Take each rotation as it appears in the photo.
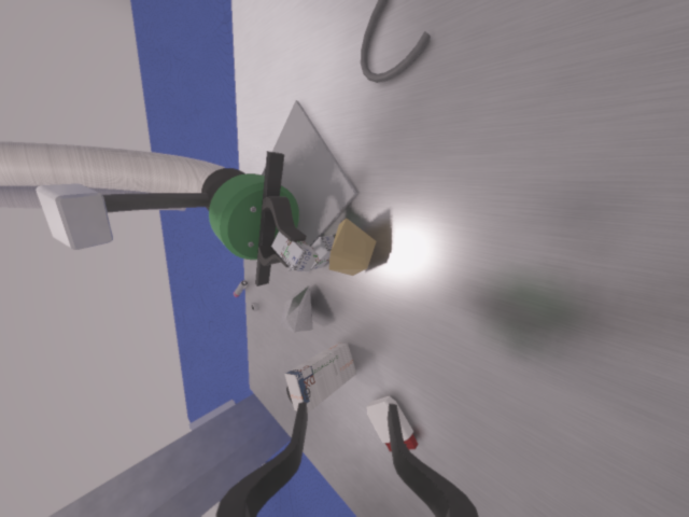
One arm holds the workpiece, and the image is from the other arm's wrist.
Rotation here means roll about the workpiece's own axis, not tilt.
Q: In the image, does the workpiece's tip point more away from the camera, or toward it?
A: Toward
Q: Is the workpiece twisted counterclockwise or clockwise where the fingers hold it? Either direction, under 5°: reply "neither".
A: Clockwise
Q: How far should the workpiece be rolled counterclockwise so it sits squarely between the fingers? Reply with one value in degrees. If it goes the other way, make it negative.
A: 20
